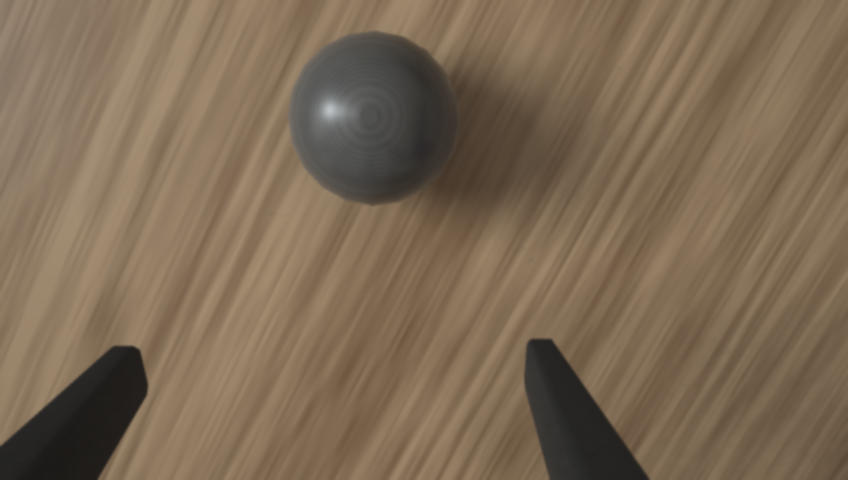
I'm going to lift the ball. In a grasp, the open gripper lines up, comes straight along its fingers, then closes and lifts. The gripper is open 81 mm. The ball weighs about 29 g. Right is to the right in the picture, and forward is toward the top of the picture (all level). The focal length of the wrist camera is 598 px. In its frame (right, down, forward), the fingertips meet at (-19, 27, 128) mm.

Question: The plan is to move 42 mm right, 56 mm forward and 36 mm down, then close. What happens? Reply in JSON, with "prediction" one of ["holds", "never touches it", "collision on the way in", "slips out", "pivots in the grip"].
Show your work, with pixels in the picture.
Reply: Open fingertips: (352, 110) and (662, 107)
Their height above the table: 27 mm
Way in: a finger hits the ball at (346, 143).
Answer: {"prediction": "collision on the way in"}

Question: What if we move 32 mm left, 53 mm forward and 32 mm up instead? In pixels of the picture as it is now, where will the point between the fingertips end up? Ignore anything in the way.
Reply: (79, 98)
